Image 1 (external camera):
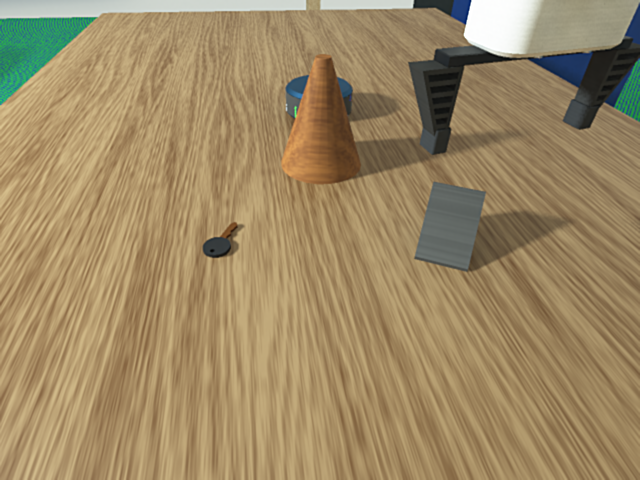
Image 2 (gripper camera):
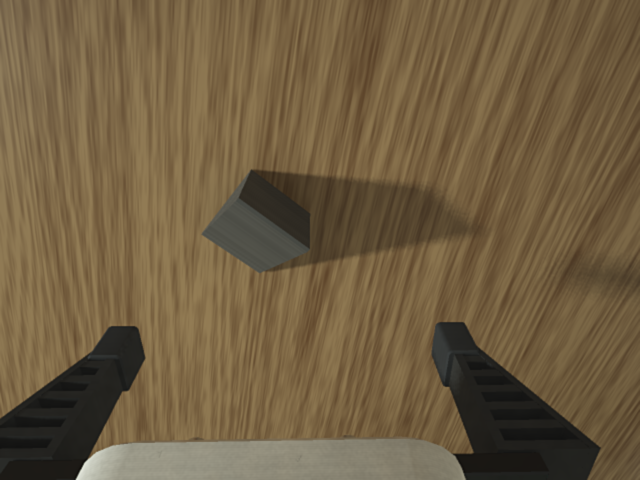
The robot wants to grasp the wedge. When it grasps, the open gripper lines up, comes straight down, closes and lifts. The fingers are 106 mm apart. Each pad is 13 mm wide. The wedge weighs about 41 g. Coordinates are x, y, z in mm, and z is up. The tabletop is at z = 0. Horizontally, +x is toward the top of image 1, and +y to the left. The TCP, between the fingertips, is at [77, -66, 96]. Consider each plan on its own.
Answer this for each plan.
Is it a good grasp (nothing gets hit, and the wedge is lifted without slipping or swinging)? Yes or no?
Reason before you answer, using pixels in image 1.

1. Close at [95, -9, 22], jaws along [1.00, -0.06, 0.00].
Open fingertips: [409, 251] and [397, 174]
Their height above the table: 22 mm
Way in: clear.
Between the pads: nothing. They close 9 mm to the side of it.
Answer: No

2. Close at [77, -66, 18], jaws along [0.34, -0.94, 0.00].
Open fingertips: [418, 240] and [530, 214]
Their height above the table: 18 mm
Way in: clear.
The fingers overlap it by 23 mm from their tips.
They meet a corner or a slope.
That's too steep for friction to hold.
Answer: No
